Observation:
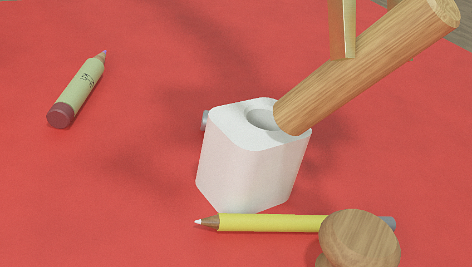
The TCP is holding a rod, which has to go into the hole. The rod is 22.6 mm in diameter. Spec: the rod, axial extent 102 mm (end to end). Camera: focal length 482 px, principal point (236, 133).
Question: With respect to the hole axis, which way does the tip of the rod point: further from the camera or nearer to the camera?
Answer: further
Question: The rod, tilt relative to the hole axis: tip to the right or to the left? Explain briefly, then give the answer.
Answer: Tip at (286, 119)
50 mm back along its center line: (352, 70)
If it were straight, that would be at (312, 36)
The difference has a component of 47.6 px to the right
At about 2.07 px/mm, that's 47.6 / 2.07 = 23.0 mm
Its top leans asin(23.0 / 50) = 27° that way, so its tip points to the left
Answer: left
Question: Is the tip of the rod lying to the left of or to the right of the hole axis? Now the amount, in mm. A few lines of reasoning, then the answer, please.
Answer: Tip at (286, 119), hole at (266, 117)
Gap along the axis ≈ 9.3 mm
Pushed straight in, it lands at (282, 133)
Its miss has a component of 19.9 px to the right
Scale that way ≈ 1.75 px/mm
Offset = 19.9 / 1.75 = 11.4 mm
Answer: right, 11.4 mm
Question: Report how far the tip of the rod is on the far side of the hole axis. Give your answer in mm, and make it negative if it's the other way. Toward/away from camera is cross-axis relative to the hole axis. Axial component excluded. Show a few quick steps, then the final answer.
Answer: Tip at (286, 119), hole at (266, 117)
Gap along the axis ≈ 9.3 mm
Pushed straight in, it lands at (282, 133)
Its miss has a component of 10.9 px nearer to the camera
Scale that way ≈ 0.93 px/mm
Offset = 10.9 / 0.93 = 11.7 mm
Answer: -11.7
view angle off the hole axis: 59°
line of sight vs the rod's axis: 51°
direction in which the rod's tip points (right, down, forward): [-0.56, 0.45, 0.70]
